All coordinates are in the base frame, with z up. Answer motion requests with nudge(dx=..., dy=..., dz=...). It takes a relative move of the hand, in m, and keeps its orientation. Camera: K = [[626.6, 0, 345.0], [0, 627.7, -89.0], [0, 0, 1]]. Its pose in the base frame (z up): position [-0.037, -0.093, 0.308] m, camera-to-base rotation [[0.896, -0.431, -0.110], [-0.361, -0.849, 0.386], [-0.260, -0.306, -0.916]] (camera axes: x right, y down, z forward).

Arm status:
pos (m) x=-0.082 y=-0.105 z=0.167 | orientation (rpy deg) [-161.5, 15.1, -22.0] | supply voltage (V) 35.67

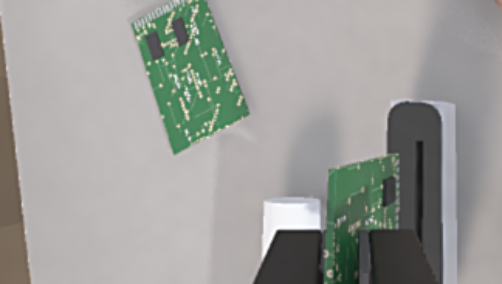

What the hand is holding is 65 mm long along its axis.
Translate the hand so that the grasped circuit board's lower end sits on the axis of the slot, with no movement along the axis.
nudge(dx=0.002, dy=0.002, dz=0.000)
